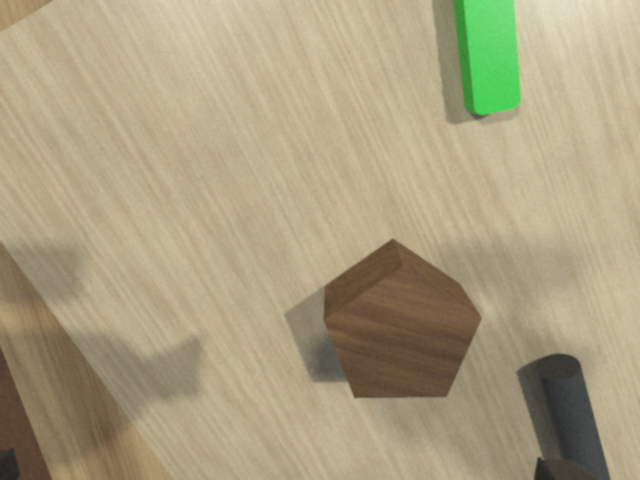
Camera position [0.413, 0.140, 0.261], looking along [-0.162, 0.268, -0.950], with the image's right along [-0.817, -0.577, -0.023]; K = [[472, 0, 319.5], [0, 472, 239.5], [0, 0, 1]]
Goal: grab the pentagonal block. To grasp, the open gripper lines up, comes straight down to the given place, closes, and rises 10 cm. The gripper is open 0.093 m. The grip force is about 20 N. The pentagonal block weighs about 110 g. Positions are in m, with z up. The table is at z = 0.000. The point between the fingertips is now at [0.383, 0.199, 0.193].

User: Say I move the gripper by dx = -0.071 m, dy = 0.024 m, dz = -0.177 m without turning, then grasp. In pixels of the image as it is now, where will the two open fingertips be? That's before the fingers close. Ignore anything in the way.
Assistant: [308, 314] and [471, 316]

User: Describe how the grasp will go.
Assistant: It's held firmly, and lifts cleanly.
